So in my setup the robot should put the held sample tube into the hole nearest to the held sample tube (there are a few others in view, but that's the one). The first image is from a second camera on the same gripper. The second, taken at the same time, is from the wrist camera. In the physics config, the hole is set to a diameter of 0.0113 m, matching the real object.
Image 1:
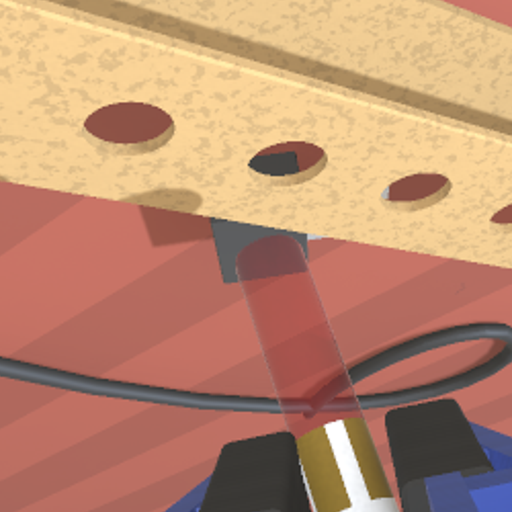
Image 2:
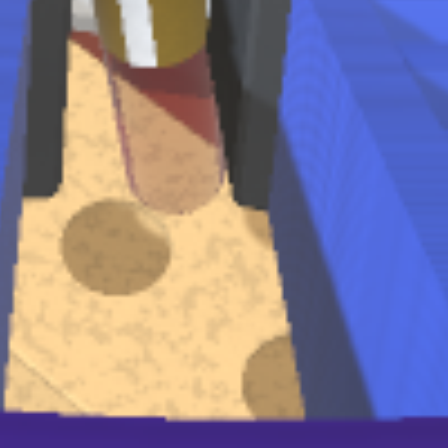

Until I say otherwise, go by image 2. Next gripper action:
Tilt the held sample tube's rear end 9° right, pivoting on its tip. Shift the held sample tube 4.7 mm left and 3.1 mm towards the camera. Then slide it straight in.
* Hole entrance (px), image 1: x=287, y=164
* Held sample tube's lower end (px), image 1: x=266, y=252
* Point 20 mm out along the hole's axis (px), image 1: x=310, y=292
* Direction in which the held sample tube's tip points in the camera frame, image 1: [-0.33, -0.83, 0.44]
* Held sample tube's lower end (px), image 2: x=176, y=176
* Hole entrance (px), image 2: x=116, y=246
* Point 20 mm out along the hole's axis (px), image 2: x=129, y=153
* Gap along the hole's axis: 11.6 mm
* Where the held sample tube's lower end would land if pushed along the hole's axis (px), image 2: x=166, y=228
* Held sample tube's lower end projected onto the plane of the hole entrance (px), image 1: x=255, y=180
